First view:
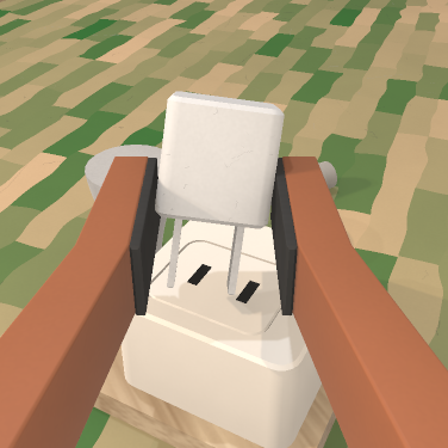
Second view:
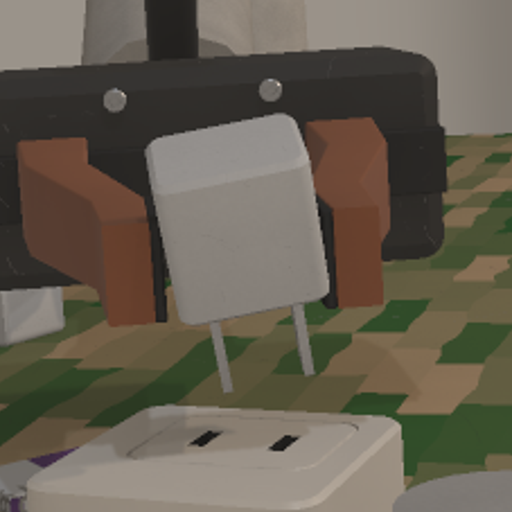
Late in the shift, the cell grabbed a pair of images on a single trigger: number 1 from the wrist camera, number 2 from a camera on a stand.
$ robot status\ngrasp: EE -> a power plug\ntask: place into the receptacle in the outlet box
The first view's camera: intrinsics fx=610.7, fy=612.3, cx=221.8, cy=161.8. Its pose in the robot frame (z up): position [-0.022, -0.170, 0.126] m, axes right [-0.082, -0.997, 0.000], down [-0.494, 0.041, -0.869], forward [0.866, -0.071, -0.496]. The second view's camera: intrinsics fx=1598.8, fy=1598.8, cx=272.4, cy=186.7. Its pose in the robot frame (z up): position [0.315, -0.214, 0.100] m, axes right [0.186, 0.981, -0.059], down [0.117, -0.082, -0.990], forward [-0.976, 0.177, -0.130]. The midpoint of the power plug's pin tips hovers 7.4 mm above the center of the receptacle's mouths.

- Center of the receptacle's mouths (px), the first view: [223, 282]
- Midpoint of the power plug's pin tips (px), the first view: [200, 286]
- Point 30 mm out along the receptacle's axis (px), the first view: [223, 170]
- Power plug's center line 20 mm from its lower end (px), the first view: [213, 194]
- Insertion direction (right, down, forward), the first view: [0.00, 0.87, 0.50]
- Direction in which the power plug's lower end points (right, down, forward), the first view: [-0.13, 0.98, 0.17]
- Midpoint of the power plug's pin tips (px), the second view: [266, 374]
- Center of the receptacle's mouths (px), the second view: [244, 440]
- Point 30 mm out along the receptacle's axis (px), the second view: [231, 242]
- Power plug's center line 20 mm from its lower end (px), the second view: [246, 264]
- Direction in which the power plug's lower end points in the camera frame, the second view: [0.15, 0.87, 0.47]
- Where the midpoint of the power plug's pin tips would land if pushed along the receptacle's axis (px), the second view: [269, 420]
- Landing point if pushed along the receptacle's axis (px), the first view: [201, 312]
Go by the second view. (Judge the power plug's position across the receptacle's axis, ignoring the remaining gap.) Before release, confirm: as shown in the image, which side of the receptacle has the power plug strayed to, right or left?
Right
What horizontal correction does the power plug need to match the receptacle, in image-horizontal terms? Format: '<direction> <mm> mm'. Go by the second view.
left 4.0 mm
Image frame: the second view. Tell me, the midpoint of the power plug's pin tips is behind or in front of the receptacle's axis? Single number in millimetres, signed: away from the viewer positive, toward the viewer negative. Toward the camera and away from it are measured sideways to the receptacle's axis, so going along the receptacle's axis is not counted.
10.0
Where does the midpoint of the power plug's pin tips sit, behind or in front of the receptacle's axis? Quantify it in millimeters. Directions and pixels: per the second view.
10.0 mm behind
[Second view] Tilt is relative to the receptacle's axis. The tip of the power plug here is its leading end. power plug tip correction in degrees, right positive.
-6
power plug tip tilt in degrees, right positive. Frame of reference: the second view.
6
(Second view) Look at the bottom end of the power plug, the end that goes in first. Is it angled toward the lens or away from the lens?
away
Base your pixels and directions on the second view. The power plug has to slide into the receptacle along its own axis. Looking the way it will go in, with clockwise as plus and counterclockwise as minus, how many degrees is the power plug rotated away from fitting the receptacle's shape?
-28°
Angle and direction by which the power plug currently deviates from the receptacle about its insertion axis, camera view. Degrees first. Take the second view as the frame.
28° counterclockwise
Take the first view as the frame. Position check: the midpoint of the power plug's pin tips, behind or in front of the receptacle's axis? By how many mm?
9.6 mm in front
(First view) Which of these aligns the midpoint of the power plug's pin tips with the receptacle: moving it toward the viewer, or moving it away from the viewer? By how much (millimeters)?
9.6 mm away
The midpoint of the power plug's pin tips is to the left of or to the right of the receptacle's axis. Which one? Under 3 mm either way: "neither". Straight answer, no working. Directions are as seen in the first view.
Left
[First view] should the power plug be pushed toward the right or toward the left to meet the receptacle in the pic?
toward the right
